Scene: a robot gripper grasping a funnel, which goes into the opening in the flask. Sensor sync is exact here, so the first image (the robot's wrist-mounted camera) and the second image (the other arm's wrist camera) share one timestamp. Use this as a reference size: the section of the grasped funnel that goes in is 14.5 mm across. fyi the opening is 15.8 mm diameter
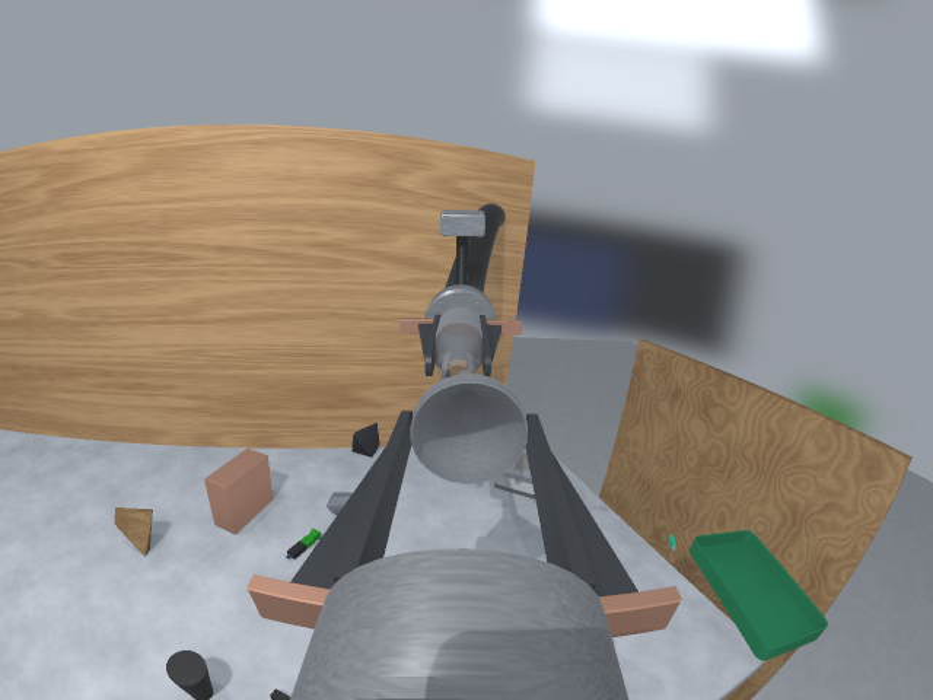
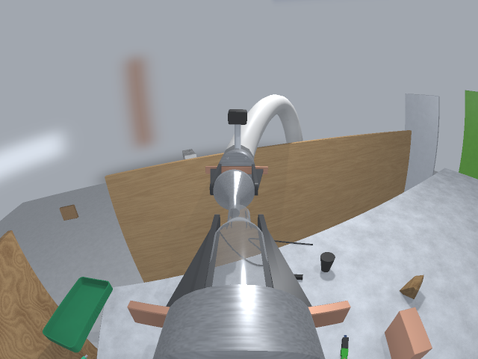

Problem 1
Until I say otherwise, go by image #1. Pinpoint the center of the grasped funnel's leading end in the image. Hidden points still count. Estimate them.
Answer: [465, 378]
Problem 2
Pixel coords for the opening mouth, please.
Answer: [457, 376]
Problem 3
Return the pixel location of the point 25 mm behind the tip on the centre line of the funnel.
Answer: [466, 393]
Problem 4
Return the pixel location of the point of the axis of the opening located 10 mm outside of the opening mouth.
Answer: [457, 382]
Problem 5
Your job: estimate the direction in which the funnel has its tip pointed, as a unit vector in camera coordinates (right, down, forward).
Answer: [-0.03, -0.30, 0.95]
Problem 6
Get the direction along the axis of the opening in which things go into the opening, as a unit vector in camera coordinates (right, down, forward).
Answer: [0.00, -0.30, 0.95]
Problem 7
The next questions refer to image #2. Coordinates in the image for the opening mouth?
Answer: [238, 214]
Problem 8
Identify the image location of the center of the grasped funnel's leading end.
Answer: [234, 213]
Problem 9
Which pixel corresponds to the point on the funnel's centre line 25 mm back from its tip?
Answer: [234, 203]
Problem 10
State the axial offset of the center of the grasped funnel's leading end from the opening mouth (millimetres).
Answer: 2.8 mm
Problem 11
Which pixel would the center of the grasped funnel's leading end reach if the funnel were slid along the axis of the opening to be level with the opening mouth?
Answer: [234, 214]
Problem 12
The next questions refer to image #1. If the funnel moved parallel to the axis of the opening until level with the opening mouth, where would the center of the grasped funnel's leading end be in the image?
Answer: [465, 376]
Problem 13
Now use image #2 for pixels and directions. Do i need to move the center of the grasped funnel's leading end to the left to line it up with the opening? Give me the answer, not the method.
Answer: no
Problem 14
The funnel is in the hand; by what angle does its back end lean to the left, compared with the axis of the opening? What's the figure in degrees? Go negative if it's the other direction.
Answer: 1
